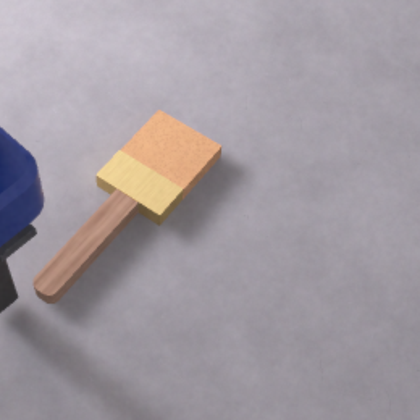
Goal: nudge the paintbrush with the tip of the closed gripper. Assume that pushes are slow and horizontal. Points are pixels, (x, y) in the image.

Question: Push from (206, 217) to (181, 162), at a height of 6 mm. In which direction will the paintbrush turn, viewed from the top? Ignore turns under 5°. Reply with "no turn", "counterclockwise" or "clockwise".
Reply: counterclockwise
